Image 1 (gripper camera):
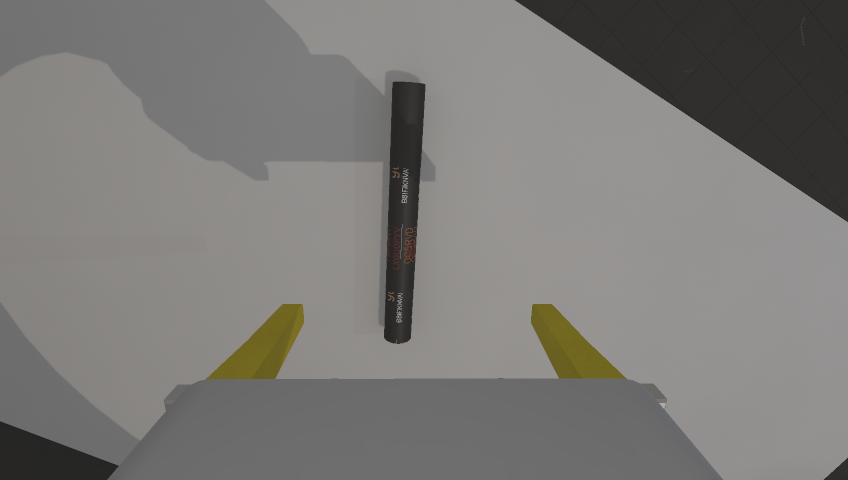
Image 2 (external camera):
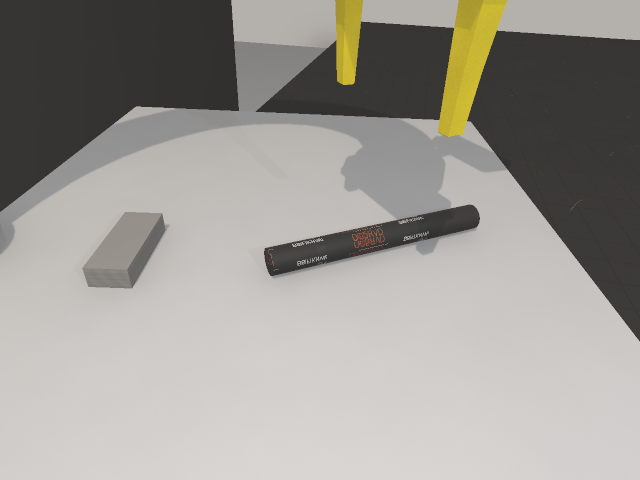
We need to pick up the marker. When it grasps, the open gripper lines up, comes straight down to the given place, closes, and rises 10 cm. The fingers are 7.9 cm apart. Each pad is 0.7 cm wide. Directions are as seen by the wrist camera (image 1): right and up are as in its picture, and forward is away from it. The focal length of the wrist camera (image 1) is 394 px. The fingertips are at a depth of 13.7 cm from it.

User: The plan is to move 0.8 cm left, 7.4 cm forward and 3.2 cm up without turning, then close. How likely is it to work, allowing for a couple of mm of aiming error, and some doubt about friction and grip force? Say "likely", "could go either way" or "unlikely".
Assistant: could go either way

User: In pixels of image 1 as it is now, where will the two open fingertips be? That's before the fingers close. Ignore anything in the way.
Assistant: (331, 226) and (479, 227)

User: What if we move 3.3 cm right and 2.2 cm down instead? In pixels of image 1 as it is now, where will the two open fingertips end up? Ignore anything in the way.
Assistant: (400, 374) and (627, 374)

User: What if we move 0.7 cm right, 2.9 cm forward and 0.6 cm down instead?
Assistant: (340, 314) and (528, 315)

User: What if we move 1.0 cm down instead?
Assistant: (303, 341) and (531, 341)

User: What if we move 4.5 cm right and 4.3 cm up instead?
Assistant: (433, 189) and (660, 190)

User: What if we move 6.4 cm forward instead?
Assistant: (342, 289) and (497, 289)

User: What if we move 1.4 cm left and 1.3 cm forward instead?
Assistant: (277, 306) and (486, 306)

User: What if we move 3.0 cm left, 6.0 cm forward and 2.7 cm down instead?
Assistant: (281, 344) and (439, 344)
